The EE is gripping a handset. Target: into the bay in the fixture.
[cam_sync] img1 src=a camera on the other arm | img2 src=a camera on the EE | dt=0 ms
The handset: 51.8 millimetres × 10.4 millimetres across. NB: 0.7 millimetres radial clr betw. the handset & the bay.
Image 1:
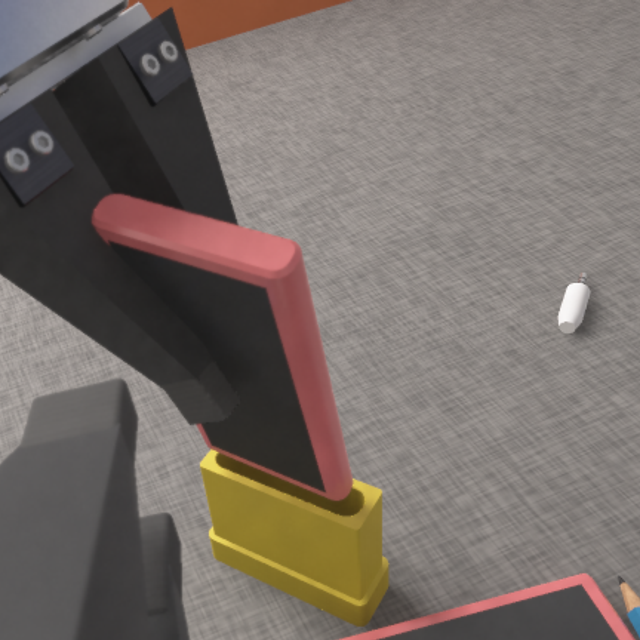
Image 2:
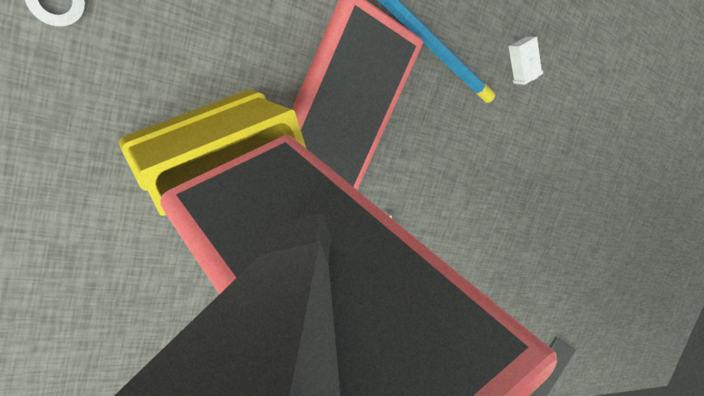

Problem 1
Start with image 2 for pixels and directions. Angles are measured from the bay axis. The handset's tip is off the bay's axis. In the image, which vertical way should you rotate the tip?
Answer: Down
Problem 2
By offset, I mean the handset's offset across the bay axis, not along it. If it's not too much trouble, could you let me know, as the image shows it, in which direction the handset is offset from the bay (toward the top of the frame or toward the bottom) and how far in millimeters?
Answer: Toward the bottom of the frame, 2 mm
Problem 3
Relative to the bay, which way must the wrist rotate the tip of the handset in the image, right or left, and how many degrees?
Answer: Right, 8.1 degrees
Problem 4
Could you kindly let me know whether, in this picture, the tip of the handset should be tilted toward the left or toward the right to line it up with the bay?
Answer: The tip should be tilted toward the right.
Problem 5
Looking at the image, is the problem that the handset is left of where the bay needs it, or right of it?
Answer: It's left of it.
